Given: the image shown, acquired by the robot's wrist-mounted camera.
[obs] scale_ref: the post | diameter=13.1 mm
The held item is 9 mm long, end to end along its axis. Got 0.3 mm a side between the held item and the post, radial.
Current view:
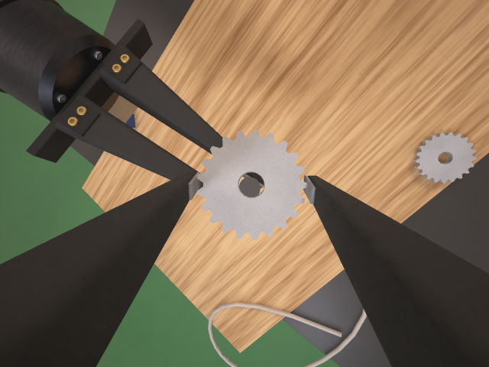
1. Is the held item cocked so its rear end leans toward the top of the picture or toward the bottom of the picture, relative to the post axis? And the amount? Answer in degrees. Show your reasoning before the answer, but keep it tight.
Leading end at (251, 184)
10 mm back along its center line: (251, 184)
If it were straight, that would be at (251, 180)
The difference has a component of 4.0 px toward the bottom of the picture
At about 1.95 px/mm, that's 4.0 / 1.95 = 2.1 mm
Its rear end leans asin(2.1 / 10) = 12° that way, so its leading end points toward the top of the picture
Answer: down, 12°
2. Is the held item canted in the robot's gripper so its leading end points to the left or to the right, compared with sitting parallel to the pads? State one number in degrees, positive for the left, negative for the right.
0
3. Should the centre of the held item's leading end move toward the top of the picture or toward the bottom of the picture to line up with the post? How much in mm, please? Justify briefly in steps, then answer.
Leading end at (251, 184), post at (249, 187)
Gap along the axis ≈ 14.9 mm
Pushed straight on, it lands at (251, 189)
Its miss has a component of 2.2 px toward the bottom of the picture
Scale that way ≈ 1.64 px/mm
Offset = 2.2 / 1.64 = 1.3 mm
Answer: up, 1.3 mm
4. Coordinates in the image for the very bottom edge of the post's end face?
(249, 198)
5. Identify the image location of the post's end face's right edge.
(260, 187)
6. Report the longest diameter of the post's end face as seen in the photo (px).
22 px
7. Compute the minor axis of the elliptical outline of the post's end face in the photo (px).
21 px
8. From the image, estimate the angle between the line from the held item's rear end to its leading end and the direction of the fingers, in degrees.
19°
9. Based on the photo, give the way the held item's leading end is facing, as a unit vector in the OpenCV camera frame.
[0.04, 0.00, 1.00]
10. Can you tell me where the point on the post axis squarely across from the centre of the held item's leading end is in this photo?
(249, 182)
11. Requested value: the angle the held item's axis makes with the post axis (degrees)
12°
